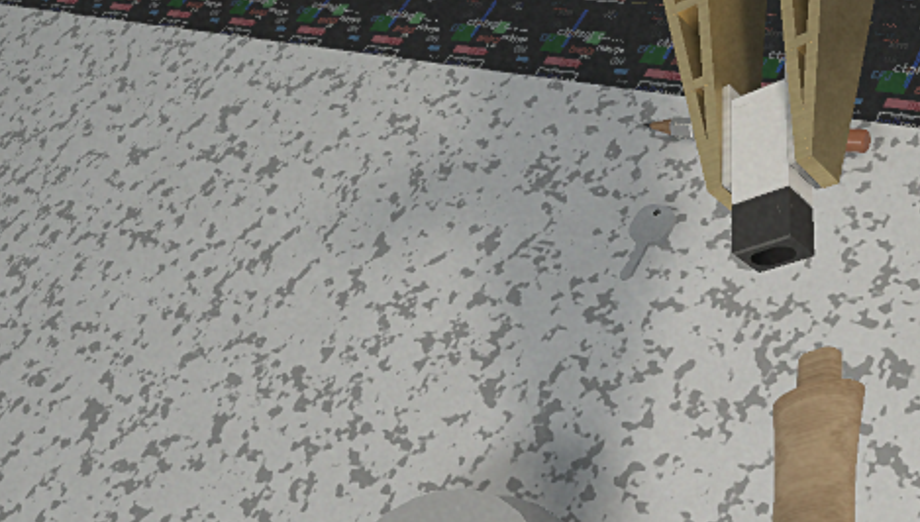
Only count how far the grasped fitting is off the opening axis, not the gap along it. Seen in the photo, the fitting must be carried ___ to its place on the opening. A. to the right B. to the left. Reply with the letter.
B
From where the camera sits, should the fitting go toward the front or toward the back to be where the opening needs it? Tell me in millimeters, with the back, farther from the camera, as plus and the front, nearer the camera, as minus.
+6 mm
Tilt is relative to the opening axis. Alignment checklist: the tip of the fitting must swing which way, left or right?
left
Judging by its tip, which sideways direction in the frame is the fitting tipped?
Right
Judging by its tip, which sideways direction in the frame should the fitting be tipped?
Left
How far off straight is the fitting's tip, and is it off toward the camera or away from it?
22°, away from the camera
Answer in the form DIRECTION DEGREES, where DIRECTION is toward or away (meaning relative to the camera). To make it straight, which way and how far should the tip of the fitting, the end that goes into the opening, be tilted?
toward 22
